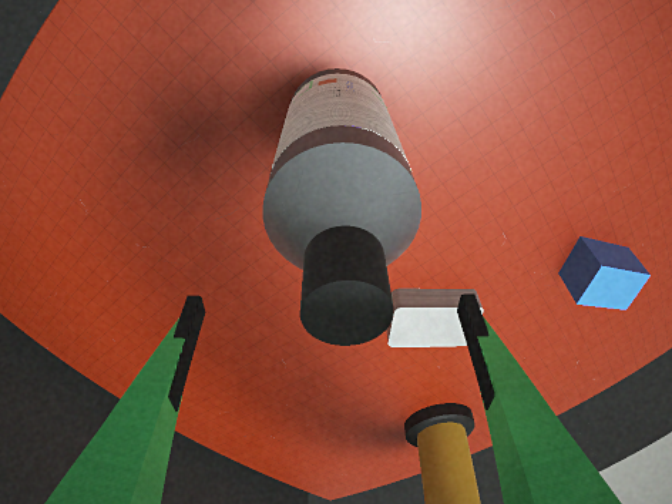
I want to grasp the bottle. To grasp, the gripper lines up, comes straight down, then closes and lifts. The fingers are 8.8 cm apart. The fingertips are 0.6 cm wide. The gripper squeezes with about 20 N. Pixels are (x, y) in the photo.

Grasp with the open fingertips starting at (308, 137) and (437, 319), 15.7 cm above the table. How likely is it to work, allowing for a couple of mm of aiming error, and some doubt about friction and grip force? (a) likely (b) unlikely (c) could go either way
b
